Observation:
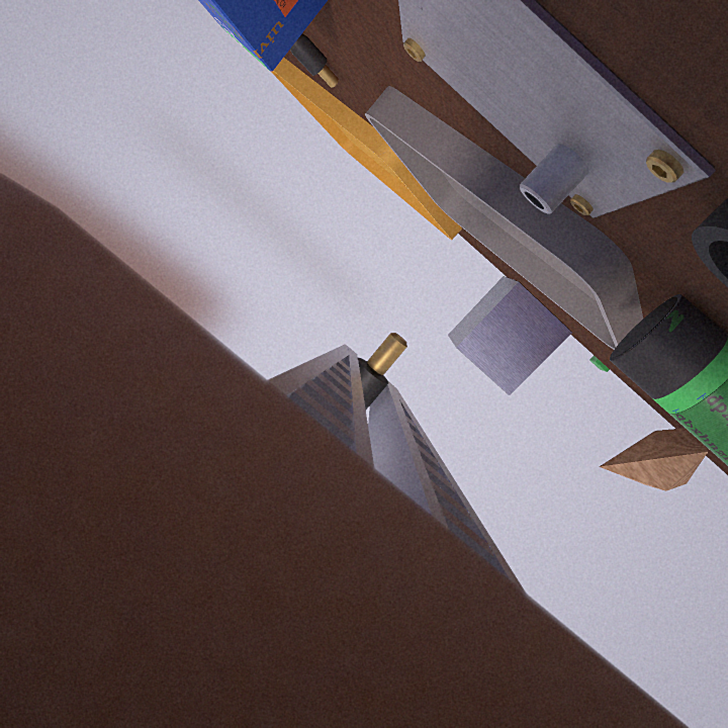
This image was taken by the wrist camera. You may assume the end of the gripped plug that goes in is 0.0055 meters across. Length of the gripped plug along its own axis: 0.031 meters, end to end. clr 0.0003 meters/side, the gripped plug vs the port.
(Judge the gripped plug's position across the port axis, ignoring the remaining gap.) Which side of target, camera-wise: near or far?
Far.
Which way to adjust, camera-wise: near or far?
Near.
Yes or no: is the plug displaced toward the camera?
No
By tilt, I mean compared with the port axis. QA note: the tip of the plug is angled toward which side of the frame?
Left
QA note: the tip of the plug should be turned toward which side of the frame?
Right
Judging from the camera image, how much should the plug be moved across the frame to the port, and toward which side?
1.2 mm toward the right
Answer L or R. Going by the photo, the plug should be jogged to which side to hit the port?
R
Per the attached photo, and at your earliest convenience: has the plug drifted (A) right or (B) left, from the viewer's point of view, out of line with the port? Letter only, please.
B
